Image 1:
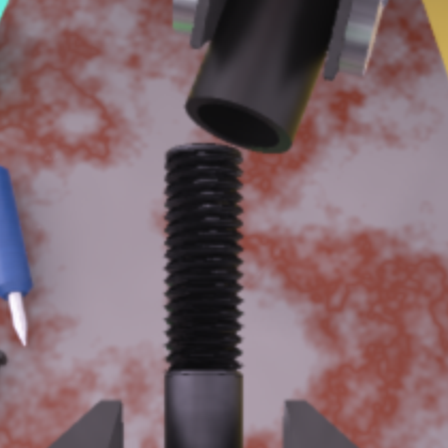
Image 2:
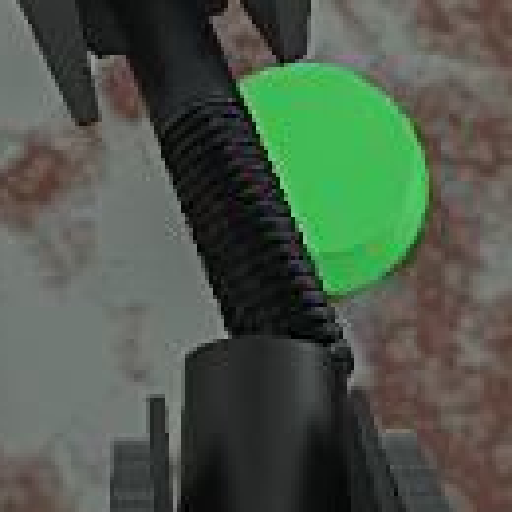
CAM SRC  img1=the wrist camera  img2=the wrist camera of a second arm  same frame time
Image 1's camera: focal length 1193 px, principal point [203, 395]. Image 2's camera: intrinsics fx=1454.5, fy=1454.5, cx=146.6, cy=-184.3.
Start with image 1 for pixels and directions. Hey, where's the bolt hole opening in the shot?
[238, 126]
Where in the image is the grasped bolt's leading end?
[203, 153]
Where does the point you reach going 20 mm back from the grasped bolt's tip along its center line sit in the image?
[203, 313]
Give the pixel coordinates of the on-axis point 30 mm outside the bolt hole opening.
[145, 362]
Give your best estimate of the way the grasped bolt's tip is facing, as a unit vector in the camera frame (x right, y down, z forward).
[0.00, -1.00, 0.08]
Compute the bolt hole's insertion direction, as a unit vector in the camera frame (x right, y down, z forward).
[0.35, -0.93, 0.14]
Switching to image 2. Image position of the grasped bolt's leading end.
[305, 383]
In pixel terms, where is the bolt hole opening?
[264, 367]
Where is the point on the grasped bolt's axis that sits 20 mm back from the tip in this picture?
[229, 191]
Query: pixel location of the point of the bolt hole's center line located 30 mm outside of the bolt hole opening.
[266, 54]
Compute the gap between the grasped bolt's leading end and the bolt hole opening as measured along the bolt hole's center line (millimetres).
2
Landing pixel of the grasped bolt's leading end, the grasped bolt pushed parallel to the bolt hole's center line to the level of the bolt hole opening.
[305, 403]
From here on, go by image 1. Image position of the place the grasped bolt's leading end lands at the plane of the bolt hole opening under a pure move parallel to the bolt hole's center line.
[208, 140]
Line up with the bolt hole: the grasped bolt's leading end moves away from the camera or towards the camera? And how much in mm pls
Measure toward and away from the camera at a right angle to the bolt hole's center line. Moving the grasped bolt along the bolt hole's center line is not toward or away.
8 mm towards
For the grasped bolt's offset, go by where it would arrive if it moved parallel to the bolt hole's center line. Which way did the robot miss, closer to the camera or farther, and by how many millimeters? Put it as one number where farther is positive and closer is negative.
+8 mm
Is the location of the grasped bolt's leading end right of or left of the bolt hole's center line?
Left
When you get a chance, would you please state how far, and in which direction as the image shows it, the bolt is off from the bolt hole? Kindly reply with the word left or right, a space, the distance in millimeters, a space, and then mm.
left 3 mm
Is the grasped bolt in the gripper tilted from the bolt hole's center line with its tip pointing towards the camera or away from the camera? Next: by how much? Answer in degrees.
1.7° towards
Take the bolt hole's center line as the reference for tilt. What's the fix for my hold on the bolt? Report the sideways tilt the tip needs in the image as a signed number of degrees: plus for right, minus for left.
21.1°
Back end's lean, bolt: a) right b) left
a
